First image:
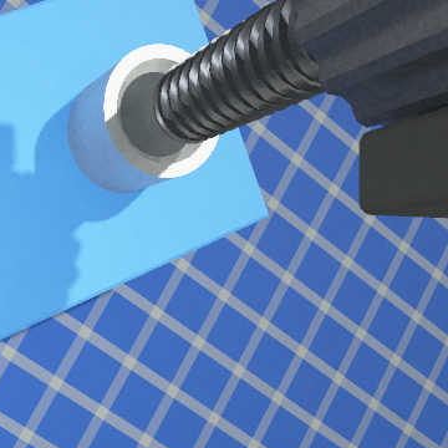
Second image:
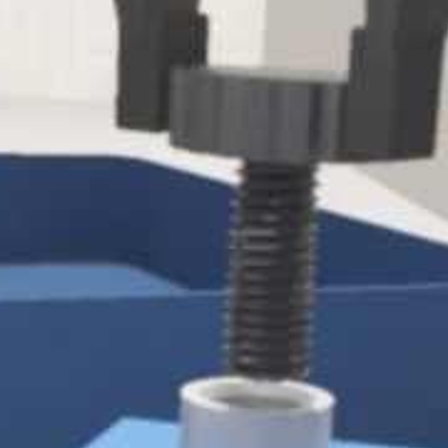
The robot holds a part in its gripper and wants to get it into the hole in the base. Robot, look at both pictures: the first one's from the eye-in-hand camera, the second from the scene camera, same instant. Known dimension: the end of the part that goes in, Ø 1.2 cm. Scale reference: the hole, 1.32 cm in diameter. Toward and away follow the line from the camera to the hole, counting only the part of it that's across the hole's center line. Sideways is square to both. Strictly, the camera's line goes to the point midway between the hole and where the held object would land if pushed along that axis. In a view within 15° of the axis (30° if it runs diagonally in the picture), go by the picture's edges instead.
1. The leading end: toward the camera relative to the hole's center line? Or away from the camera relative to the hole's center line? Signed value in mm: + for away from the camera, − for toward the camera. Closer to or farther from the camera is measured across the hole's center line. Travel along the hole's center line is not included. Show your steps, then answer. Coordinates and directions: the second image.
The second image: leading end at (265, 373), hole at (257, 395)
The first image: leading end at (185, 105), hole at (164, 111)
Let g be the gap along the axis, d the offset away from the second image's camera, and s the offset to the right in the second image
s ≈ 0.9 mm
In the second image it looks 3.0 mm out along the axis: 0.97 g + 0.23 d = 3.0
In the first image it looks 2.7 mm out along the axis: 0.66 g + 0.75 d + 0.07 s = 2.7
Solving: g = 2.9 mm, d = 1.0 mm
Answer: +1.0
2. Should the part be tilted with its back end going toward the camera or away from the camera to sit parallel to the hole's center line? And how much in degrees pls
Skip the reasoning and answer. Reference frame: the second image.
0°
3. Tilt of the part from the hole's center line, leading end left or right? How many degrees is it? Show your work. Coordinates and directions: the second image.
Leading end at (265, 373)
30 mm back along its center line: (279, 146)
If it were straight, that would be at (279, 146)
The difference has a component of 0.0 px left
At about 7.73 px/mm, that's 0.0 / 7.73 = 0.0 mm
Its back end leans asin(0.0 / 30) = 0° that way
Answer: 0°
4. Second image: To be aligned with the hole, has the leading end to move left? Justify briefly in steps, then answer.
Leading end at (265, 373), hole at (257, 395)
Gap along the axis ≈ 2.8 mm
Pushed straight in, it lands at (264, 393)
Its miss has a component of 6.9 px right
Scale that way ≈ 7.41 px/mm
Offset = 6.9 / 7.41 = 0.9 mm
Answer: yes
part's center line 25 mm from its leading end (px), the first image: (364, 11)
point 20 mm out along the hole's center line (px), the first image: (282, 47)
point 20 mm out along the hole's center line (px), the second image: (266, 246)
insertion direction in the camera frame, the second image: [-0.06, 0.95, 0.31]
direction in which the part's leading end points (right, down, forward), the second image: [-0.06, 0.95, 0.31]
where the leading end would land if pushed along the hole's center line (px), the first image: (172, 112)
